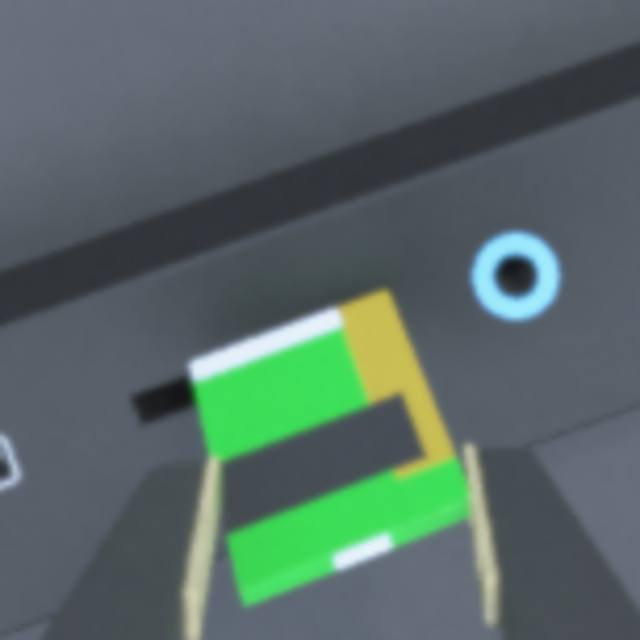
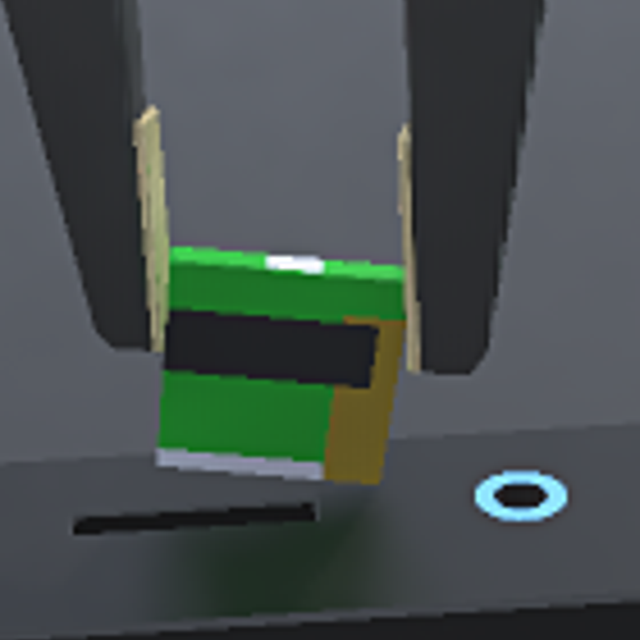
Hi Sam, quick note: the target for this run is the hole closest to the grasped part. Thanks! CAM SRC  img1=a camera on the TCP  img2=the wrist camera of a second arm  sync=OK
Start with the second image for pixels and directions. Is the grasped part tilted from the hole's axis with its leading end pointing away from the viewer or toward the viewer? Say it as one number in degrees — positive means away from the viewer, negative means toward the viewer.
+22
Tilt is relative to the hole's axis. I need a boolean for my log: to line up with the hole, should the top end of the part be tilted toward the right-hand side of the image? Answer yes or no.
no
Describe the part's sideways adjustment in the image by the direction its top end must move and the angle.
Left, 6°
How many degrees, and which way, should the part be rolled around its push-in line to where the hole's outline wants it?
4° counterclockwise.
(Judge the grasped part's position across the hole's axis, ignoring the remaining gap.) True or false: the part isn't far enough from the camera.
False
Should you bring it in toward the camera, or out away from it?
In toward the camera
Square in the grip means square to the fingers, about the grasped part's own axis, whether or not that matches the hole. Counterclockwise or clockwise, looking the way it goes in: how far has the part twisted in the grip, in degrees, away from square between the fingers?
counterclockwise, 11 degrees
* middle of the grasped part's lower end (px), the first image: (291, 332)
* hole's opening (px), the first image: (237, 375)
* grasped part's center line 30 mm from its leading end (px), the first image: (355, 536)
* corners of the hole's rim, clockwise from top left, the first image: (130, 397), (334, 324), (345, 354), (141, 427)
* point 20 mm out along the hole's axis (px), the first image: (224, 456)
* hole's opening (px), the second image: (193, 516)
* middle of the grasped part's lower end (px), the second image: (268, 468)
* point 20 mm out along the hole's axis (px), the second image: (180, 347)
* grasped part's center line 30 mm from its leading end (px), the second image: (290, 277)
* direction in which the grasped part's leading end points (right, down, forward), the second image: [-0.09, 0.75, 0.65]
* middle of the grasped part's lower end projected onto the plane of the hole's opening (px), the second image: (270, 493)
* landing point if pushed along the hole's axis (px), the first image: (292, 321)
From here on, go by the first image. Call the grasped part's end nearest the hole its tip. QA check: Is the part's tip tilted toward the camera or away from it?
The tip is tilted 17° toward the camera.
